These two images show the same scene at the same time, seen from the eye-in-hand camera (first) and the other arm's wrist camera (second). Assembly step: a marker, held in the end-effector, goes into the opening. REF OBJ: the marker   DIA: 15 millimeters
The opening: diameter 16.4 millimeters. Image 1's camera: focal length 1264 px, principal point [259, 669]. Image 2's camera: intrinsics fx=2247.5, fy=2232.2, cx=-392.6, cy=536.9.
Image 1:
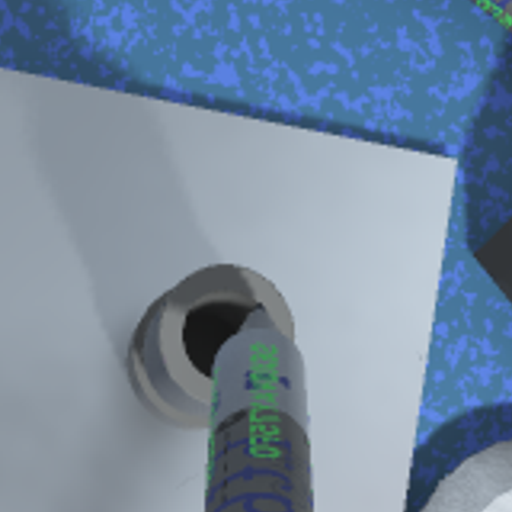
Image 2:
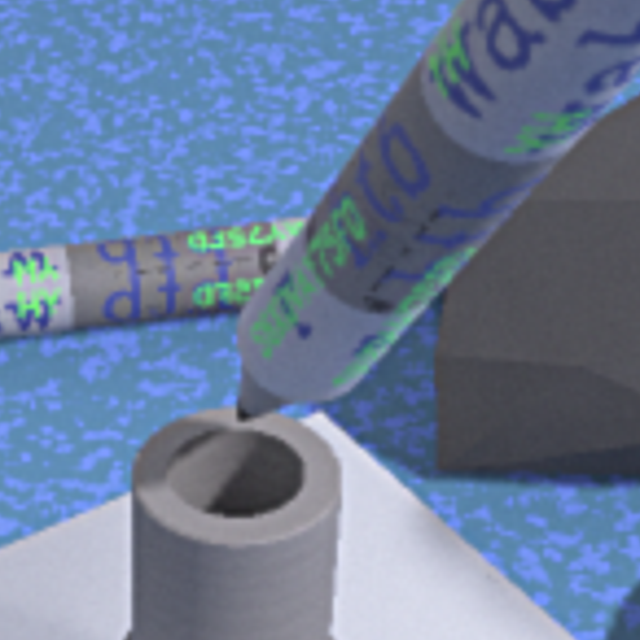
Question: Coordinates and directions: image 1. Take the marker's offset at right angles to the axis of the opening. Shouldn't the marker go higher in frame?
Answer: No
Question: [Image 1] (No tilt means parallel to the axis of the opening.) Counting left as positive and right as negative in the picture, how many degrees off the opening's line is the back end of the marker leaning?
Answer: 8°
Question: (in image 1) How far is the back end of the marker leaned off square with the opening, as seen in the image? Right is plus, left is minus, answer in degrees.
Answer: -8°
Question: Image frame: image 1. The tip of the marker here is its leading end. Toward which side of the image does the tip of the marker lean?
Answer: Right
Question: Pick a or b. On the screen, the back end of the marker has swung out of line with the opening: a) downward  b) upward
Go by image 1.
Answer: a
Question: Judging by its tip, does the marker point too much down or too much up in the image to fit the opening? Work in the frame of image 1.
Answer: up
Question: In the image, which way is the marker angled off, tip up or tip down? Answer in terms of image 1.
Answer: Tip up
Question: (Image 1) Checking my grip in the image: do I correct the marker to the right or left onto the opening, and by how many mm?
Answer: Left, 5.4 mm
